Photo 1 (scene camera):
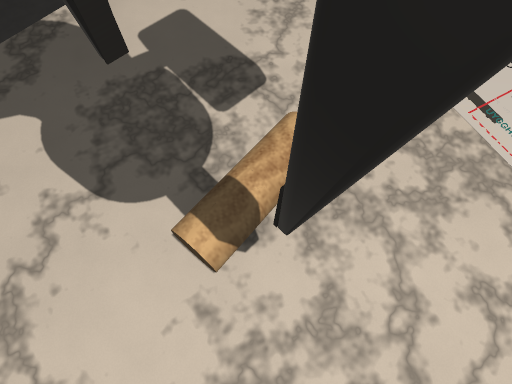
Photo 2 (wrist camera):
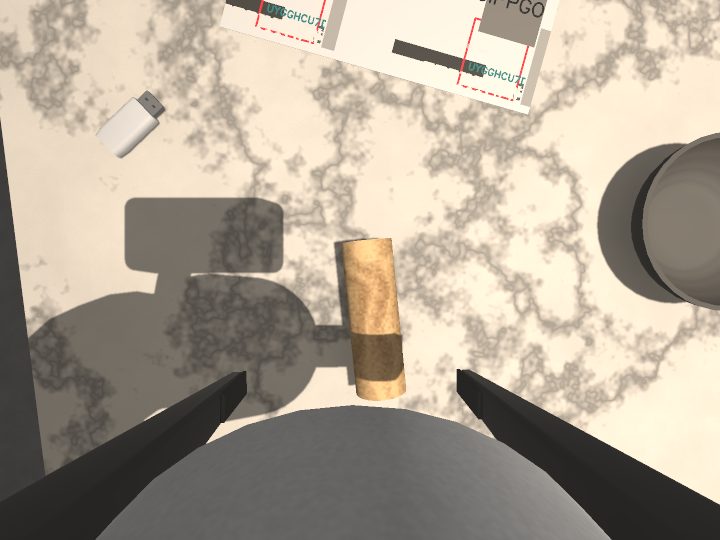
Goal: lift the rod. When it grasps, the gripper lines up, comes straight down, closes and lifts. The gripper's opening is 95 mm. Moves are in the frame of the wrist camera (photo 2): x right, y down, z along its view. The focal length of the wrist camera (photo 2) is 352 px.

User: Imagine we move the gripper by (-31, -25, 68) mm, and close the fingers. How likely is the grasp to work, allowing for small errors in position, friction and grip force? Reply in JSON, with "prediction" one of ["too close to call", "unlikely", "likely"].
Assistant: {"prediction": "unlikely"}

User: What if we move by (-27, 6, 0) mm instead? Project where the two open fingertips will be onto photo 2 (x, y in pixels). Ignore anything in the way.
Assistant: (186, 396) and (396, 393)

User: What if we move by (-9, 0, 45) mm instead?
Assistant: (256, 356) and (419, 355)

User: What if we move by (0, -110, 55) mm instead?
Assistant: (276, 172) and (431, 172)
